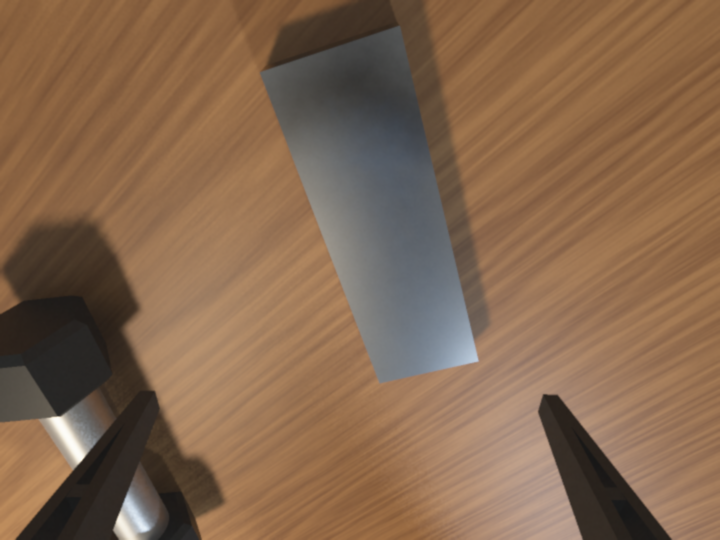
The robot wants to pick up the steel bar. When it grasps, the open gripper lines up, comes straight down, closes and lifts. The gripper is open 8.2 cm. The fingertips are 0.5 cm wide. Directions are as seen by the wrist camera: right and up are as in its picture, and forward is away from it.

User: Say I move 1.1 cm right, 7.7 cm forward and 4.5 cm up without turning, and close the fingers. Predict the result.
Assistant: It's held firmly, and lifts cleanly.

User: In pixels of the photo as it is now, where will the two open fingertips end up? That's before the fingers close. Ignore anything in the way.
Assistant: [271, 224] and [492, 227]

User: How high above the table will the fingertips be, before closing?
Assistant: 0.4 cm

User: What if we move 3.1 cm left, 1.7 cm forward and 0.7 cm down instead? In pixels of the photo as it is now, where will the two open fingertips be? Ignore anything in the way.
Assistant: [58, 408] and [389, 411]

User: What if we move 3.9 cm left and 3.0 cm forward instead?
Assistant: [59, 371] and [359, 374]

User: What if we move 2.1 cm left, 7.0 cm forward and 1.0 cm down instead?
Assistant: [178, 376] and [409, 379]
